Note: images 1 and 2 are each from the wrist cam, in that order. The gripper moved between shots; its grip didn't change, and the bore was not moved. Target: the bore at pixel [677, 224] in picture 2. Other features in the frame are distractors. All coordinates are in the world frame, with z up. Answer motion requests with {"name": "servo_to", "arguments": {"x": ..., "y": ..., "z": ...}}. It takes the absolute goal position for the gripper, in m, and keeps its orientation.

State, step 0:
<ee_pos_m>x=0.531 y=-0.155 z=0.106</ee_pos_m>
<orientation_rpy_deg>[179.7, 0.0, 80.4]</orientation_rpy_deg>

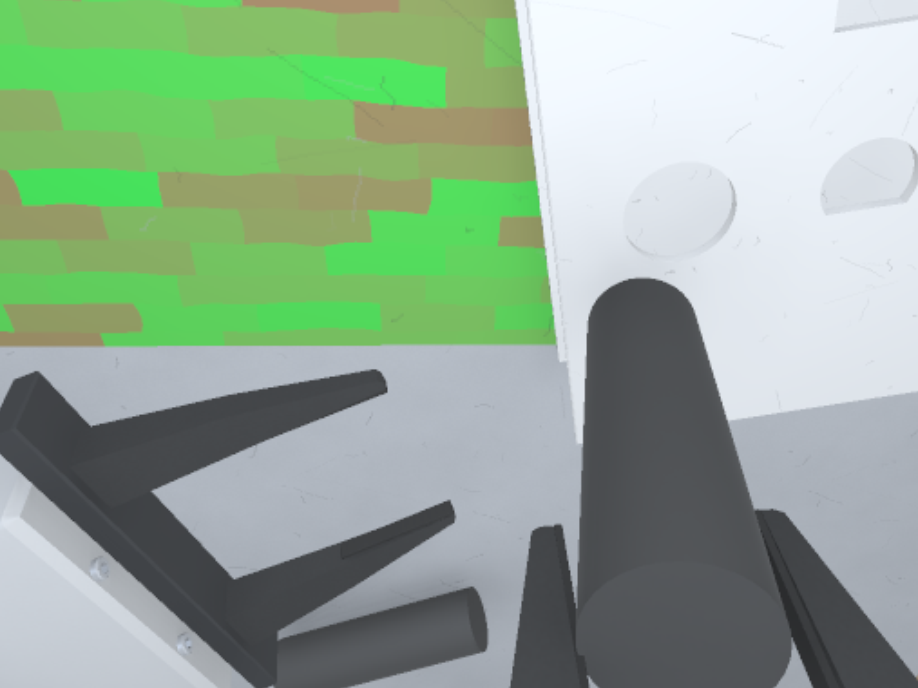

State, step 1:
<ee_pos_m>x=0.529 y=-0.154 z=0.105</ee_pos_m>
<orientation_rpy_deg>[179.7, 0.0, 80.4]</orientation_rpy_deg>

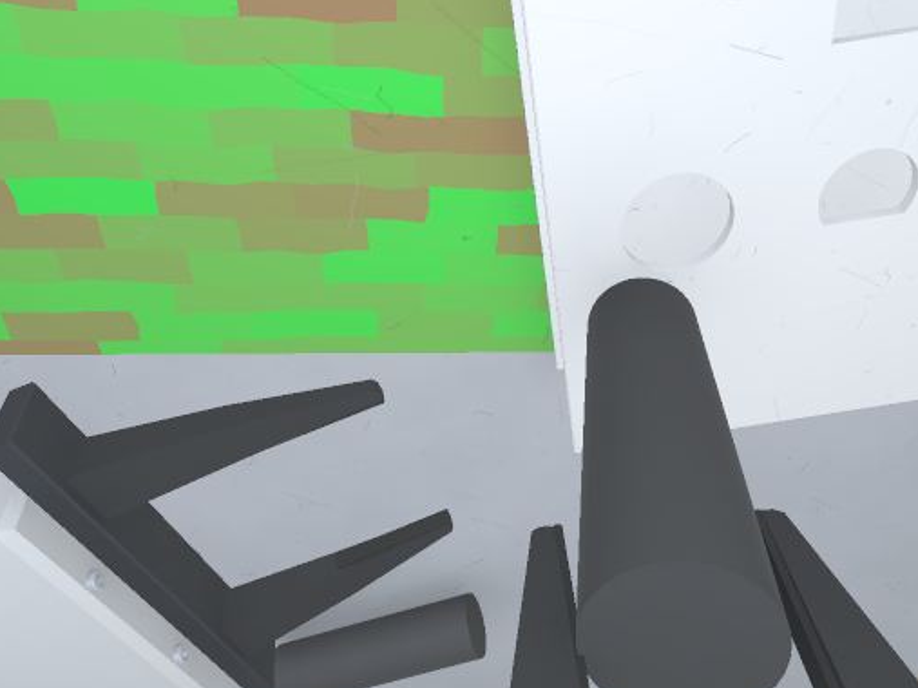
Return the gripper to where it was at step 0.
{"name": "servo_to", "arguments": {"x": 0.531, "y": -0.155, "z": 0.106}}
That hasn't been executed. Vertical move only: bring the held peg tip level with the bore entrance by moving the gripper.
{"name": "servo_to", "arguments": {"x": 0.529, "y": -0.154, "z": 0.096}}
